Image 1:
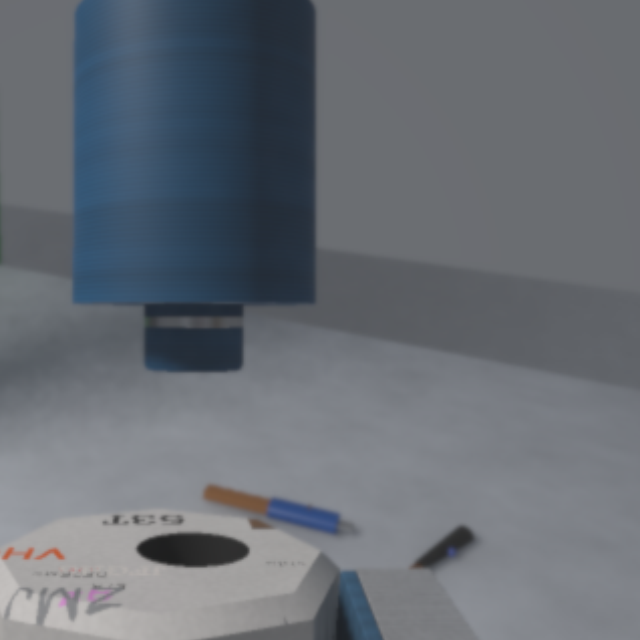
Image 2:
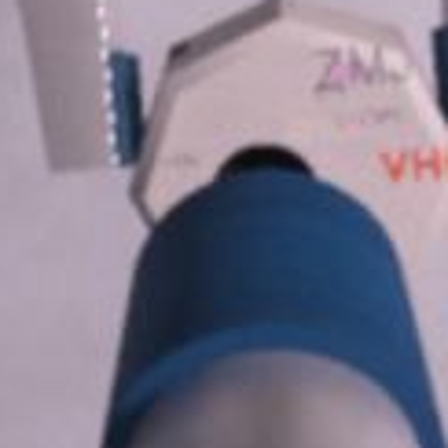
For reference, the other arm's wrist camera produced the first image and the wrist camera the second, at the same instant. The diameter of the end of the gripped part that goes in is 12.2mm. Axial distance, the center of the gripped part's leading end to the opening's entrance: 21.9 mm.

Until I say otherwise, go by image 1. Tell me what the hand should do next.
It's lined up and straight, so guide it straight in.

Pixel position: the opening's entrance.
(192, 548)

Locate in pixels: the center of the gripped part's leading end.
(193, 369)

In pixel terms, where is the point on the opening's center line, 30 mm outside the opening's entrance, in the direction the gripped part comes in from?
(193, 302)

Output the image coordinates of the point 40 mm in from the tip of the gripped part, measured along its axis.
(194, 44)

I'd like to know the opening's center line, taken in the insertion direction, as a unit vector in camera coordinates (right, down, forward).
[0.00, 1.00, -0.01]

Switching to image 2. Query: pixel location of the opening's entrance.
(265, 193)

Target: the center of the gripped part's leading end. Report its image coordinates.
(267, 266)

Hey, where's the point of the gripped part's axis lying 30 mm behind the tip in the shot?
(271, 404)

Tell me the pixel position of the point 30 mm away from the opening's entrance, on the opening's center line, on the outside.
(268, 298)

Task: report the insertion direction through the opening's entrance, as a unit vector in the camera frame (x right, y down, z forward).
[-0.02, -0.29, 0.96]

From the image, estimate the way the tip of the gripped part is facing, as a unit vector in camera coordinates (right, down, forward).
[-0.02, -0.29, 0.96]

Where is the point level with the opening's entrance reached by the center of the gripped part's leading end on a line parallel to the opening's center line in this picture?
(265, 193)

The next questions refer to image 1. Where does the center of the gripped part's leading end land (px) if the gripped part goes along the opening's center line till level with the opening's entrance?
(192, 548)
